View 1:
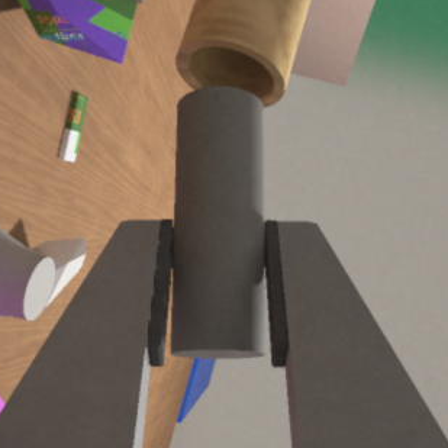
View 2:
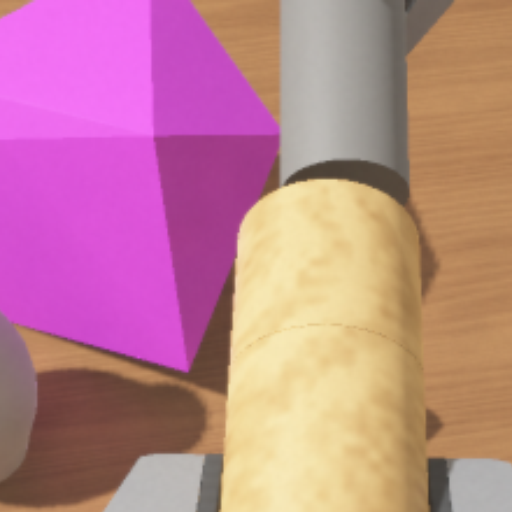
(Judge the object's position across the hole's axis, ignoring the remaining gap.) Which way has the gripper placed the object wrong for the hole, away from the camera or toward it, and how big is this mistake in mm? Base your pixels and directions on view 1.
Toward the camera, 2 mm.
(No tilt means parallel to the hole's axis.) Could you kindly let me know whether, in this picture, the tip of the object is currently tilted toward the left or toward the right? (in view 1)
The tip is tilted toward the left.
